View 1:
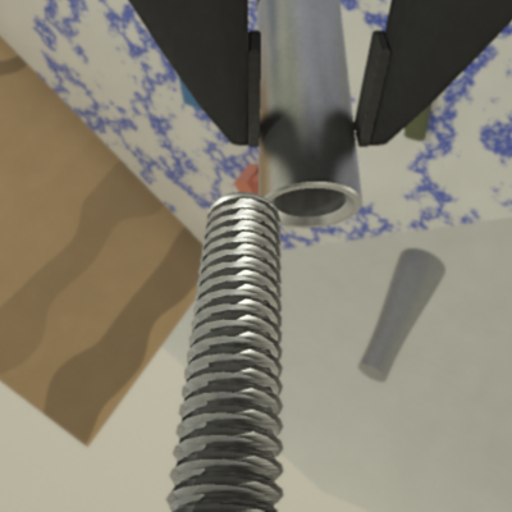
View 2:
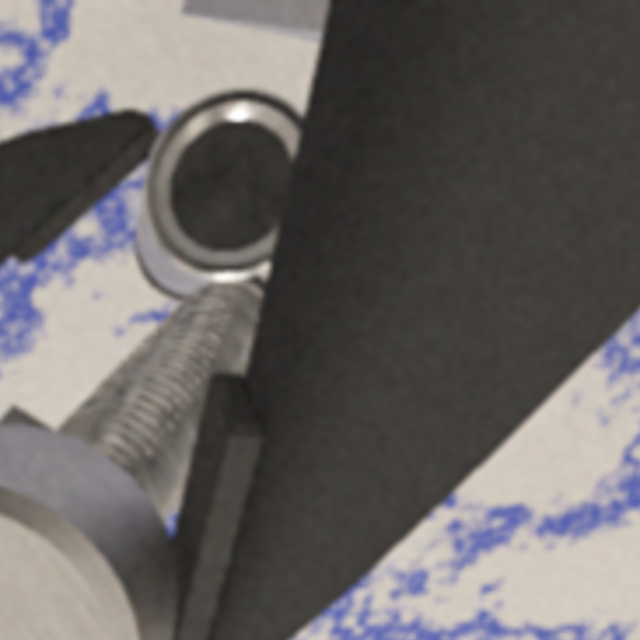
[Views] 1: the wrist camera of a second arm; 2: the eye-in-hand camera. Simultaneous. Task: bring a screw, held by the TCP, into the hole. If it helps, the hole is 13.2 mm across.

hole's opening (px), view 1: [310, 208]
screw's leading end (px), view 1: [243, 217]
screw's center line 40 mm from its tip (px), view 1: [225, 489]
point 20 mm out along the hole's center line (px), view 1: [316, 317]
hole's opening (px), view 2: [232, 184]
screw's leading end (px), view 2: [226, 334]
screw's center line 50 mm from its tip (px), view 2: [94, 494]
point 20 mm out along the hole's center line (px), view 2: [249, 160]
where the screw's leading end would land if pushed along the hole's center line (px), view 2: [222, 335]
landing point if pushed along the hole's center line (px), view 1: [243, 184]
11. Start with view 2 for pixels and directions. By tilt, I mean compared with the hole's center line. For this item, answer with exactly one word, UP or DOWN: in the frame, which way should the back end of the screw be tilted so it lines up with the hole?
UP
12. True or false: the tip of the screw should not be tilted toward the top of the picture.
True
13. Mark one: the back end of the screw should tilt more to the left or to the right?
right
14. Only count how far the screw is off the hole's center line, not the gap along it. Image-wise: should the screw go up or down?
Up
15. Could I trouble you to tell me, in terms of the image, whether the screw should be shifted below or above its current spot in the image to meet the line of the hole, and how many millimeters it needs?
Above, 15 mm
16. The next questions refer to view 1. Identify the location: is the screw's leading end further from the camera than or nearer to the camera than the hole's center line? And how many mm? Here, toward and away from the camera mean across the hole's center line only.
nearer, 10 mm
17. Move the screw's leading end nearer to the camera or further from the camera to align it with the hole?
further
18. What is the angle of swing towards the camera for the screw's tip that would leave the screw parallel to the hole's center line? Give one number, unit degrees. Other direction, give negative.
21
